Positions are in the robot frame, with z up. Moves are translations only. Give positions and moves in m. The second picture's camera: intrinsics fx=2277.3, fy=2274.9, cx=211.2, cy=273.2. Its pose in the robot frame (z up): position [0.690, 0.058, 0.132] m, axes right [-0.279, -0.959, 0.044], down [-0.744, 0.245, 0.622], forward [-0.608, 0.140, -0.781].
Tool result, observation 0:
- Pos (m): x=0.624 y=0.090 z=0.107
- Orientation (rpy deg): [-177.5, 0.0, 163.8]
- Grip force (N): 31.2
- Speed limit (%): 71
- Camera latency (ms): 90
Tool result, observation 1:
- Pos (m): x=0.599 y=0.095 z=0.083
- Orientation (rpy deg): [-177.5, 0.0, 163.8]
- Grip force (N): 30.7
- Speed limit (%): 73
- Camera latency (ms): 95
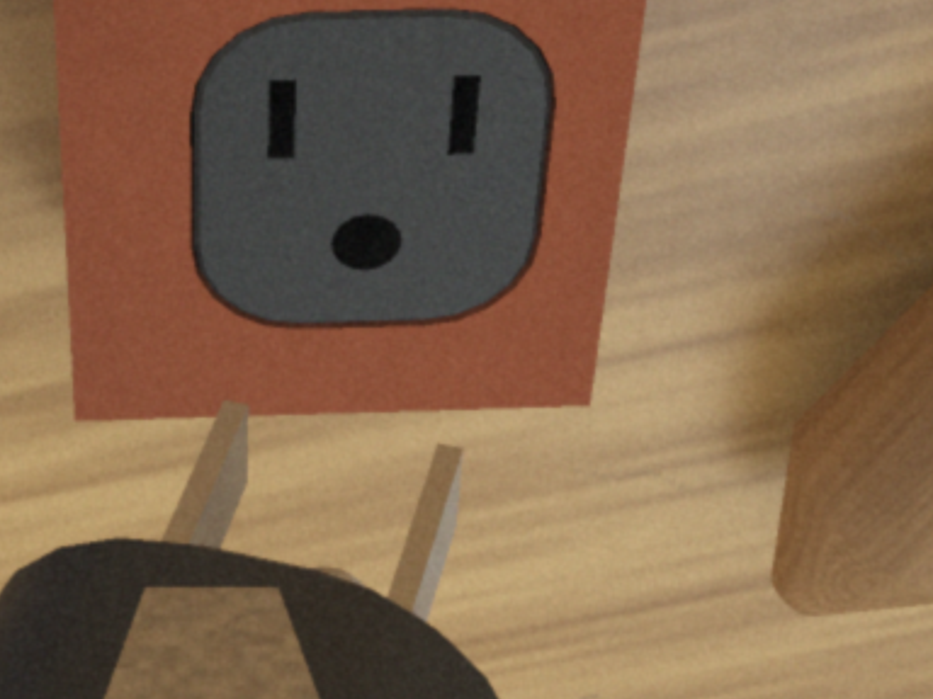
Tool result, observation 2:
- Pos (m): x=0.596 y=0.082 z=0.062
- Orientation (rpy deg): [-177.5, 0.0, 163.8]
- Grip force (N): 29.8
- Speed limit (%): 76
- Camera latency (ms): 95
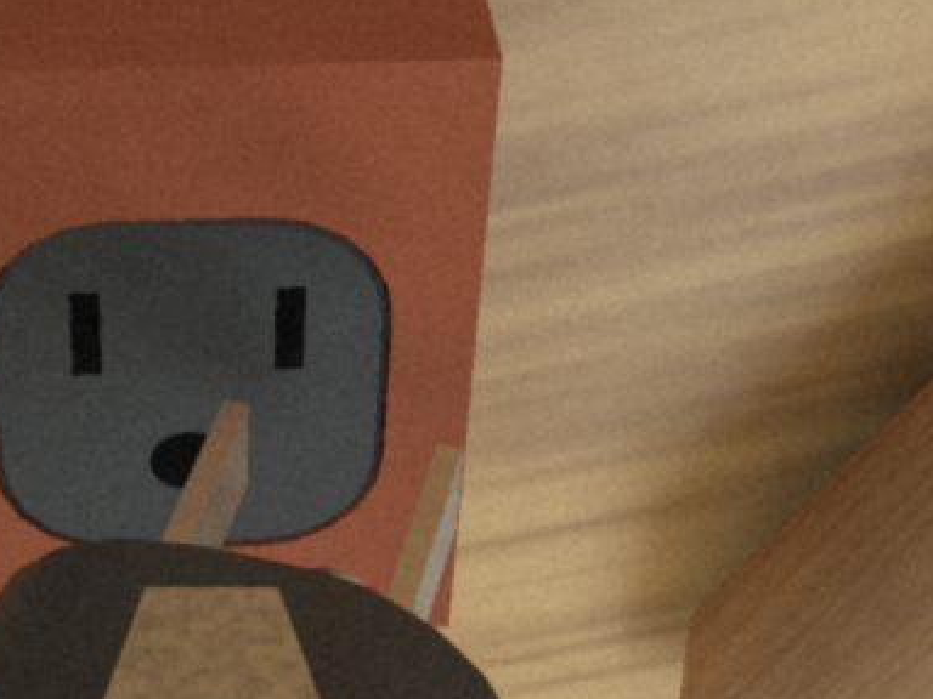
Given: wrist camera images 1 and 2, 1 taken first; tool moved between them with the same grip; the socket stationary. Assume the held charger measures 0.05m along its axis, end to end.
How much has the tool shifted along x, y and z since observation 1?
x=-0.003 y=-0.013 z=-0.021

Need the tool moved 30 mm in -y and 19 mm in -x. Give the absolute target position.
x=0.577 y=0.052 z=0.062
